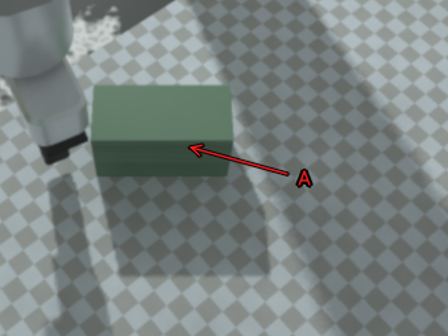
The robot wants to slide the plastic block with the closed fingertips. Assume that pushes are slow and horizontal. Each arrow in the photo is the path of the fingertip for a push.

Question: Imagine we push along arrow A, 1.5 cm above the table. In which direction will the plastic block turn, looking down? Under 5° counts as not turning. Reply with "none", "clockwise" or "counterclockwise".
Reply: none
